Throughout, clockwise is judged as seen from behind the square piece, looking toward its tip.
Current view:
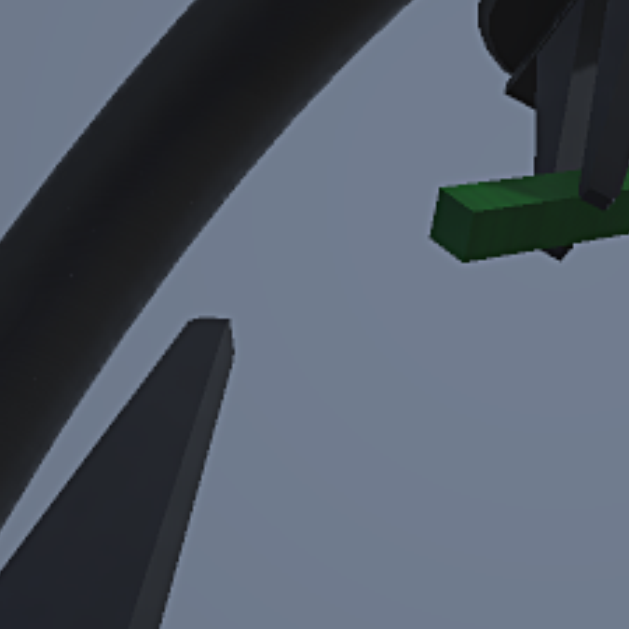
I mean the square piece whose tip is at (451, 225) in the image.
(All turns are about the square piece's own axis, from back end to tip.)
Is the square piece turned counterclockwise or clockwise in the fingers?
clockwise
